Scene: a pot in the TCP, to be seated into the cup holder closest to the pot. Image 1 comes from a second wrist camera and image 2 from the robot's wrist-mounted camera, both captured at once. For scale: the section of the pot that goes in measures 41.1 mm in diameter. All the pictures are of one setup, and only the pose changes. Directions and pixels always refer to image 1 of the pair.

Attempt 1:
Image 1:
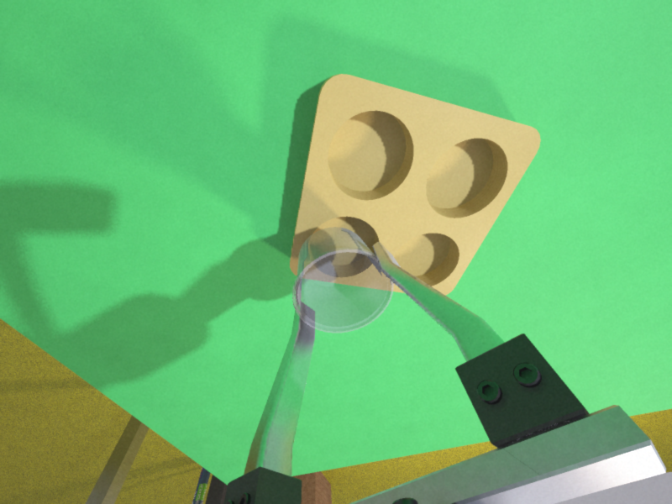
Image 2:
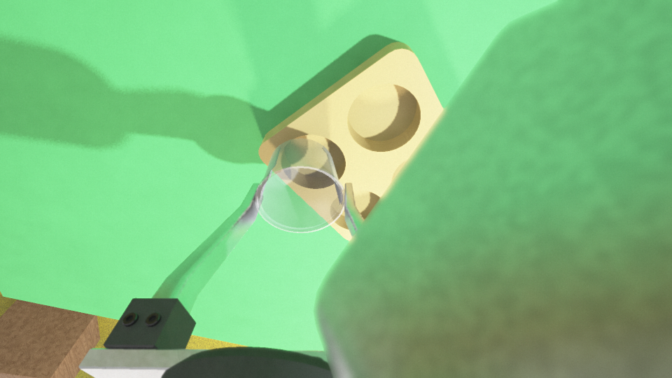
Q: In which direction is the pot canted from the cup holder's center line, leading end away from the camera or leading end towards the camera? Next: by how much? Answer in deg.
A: away, 4°

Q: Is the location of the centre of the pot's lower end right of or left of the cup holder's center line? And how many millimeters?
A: left, 7.7 mm

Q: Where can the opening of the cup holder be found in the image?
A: [344, 249]

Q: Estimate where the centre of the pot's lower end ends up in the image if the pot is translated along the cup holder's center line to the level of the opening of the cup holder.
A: [331, 250]

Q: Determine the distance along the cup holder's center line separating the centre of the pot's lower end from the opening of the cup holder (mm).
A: 9.1 mm

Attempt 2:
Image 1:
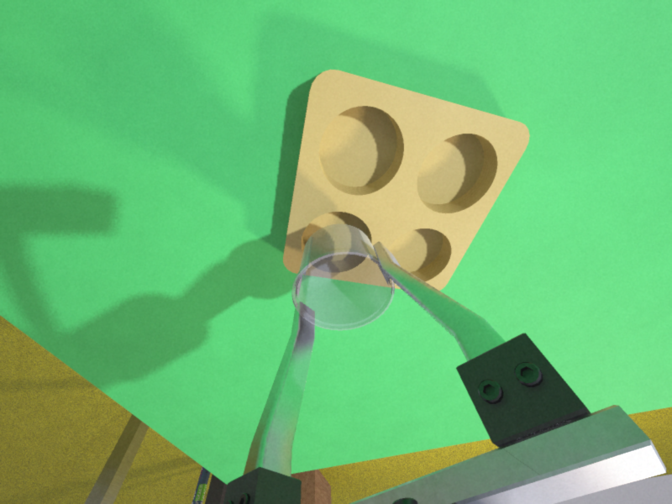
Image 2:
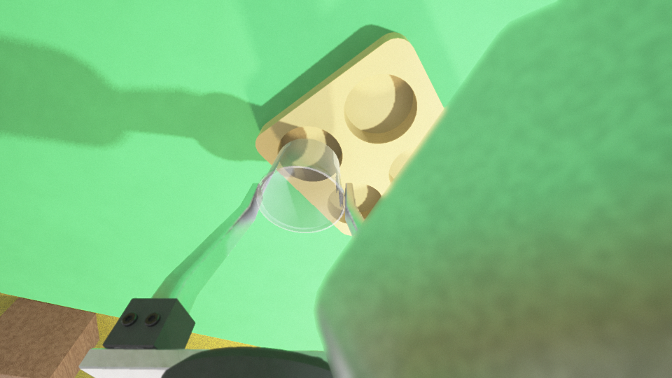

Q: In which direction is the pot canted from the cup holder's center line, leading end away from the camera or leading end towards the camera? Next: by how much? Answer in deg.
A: 0°

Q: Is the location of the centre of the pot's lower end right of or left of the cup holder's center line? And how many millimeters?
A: 0.0 mm

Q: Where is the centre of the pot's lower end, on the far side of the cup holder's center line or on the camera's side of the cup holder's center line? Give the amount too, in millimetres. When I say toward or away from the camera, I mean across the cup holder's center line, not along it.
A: 0.0 mm

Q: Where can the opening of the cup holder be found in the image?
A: [336, 244]

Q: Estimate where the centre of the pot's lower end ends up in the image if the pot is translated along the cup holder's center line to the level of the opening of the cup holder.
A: [336, 244]

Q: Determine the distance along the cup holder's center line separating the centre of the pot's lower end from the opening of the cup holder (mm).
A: 12.3 mm

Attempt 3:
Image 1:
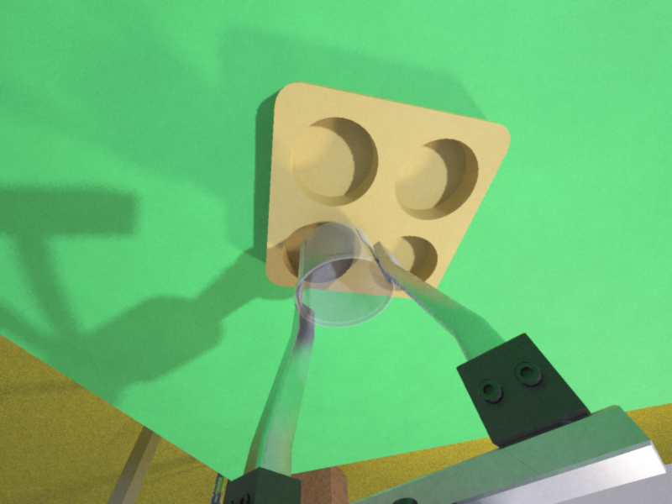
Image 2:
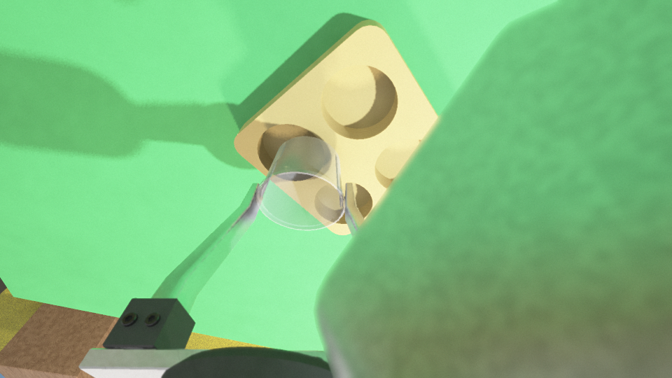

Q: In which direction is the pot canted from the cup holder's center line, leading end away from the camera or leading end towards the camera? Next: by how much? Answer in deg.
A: towards, 5°

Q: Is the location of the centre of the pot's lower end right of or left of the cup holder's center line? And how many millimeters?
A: right, 10.2 mm

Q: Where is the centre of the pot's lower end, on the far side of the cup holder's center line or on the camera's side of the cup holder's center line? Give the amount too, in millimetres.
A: camera's side, 6.8 mm

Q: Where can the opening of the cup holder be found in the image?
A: [318, 255]

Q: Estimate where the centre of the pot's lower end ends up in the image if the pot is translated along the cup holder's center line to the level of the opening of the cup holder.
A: [334, 245]

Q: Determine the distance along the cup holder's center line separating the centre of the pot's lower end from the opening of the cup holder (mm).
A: 6.8 mm

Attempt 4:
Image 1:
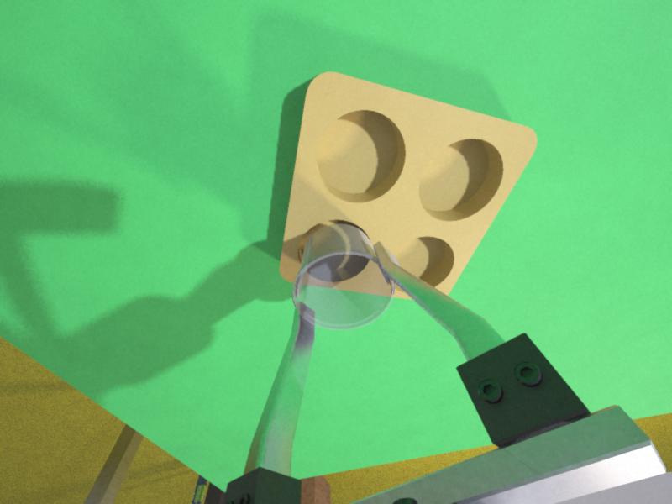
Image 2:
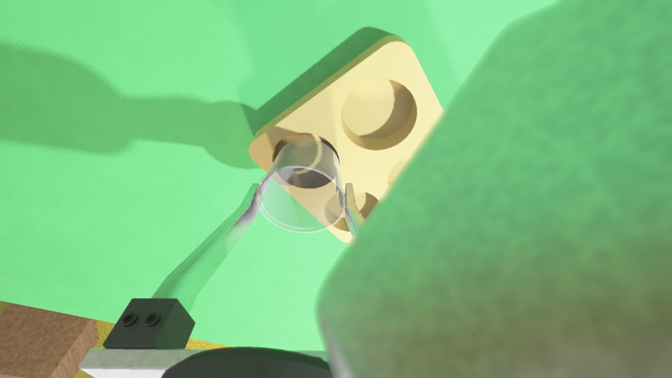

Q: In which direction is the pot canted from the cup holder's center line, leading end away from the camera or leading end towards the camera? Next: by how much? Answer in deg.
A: 0°

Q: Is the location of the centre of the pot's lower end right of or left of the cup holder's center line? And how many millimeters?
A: right, 1.6 mm

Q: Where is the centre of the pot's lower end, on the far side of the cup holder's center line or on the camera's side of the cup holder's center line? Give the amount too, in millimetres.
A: camera's side, 0.7 mm

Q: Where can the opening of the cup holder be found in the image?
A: [335, 253]

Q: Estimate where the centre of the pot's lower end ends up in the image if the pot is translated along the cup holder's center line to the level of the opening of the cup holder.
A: [337, 251]

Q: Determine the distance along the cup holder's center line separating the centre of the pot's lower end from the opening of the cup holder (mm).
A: 3.3 mm
